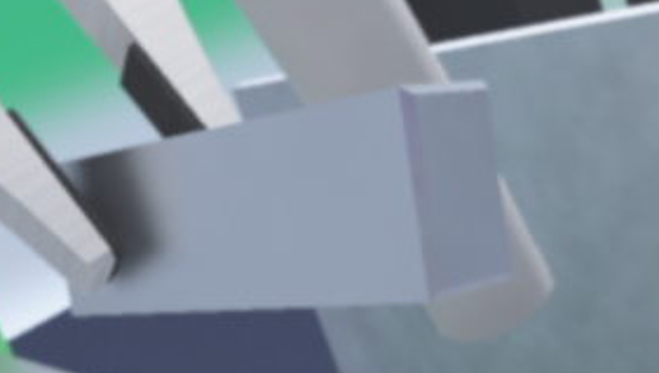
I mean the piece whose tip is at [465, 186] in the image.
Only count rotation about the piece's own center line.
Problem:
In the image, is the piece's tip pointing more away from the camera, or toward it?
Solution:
toward
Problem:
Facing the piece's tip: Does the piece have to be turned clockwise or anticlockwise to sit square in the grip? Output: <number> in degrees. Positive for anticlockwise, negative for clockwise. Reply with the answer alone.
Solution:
+22
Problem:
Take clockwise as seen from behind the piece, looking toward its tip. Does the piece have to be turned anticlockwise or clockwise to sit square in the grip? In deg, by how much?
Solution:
22° clockwise
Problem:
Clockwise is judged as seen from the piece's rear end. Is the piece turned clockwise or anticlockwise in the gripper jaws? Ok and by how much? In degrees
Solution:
22° anticlockwise
